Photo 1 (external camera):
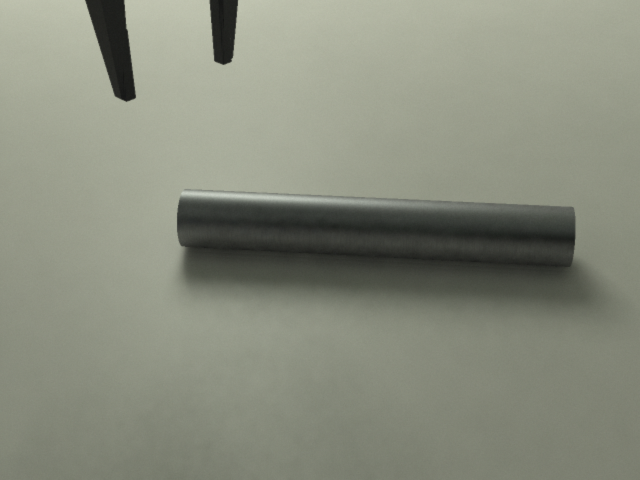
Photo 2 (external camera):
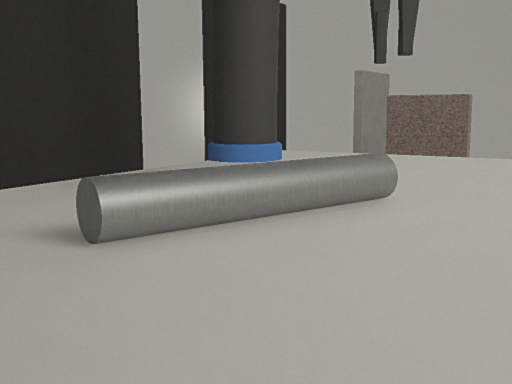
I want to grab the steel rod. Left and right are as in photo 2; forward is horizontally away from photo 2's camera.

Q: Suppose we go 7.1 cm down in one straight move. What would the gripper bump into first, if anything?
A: Nothing
